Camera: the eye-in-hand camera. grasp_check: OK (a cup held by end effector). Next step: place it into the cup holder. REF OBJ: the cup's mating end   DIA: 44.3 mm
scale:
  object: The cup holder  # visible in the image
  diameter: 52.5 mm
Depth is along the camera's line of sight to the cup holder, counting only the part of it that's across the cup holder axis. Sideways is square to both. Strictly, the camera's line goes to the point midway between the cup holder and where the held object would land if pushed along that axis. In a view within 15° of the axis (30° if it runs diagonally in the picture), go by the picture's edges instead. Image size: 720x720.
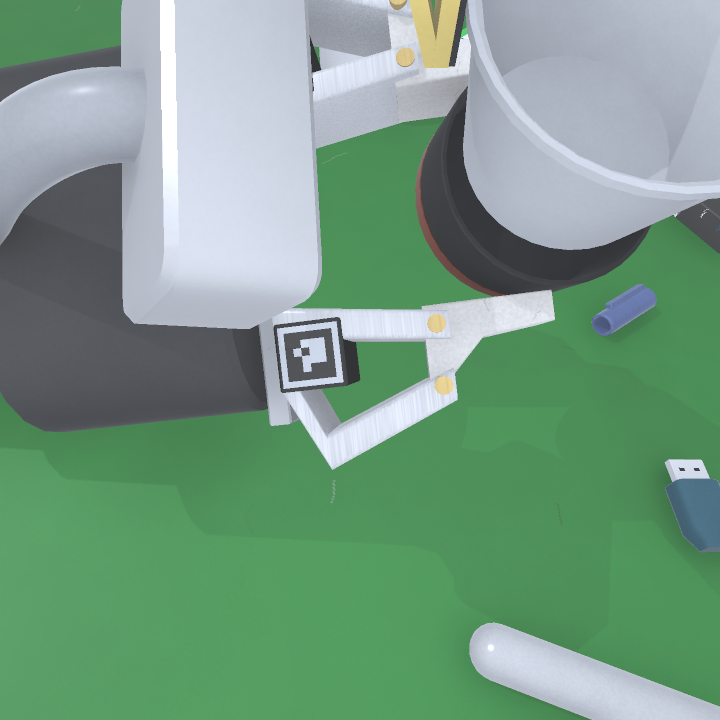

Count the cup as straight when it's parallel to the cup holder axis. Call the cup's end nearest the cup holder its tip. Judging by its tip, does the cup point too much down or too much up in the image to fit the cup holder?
down
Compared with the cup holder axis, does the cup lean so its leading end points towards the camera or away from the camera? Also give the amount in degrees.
Away, 4°
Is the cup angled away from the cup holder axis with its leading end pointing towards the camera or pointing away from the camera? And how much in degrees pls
Away, 4°
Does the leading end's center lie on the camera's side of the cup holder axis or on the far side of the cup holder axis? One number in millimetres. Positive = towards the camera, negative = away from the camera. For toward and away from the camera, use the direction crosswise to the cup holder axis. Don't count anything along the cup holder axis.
+2
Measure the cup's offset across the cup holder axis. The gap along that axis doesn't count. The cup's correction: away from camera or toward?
Away from the camera.
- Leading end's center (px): (566, 149)
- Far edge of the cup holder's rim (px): (636, 105)
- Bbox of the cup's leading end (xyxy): [463, 55, 670, 249]
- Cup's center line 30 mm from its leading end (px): (636, 52)
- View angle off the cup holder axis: 34°
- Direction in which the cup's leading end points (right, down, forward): [0.01, 0.13, 0.99]
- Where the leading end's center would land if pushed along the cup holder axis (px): (545, 166)
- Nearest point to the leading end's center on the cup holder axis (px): (578, 150)
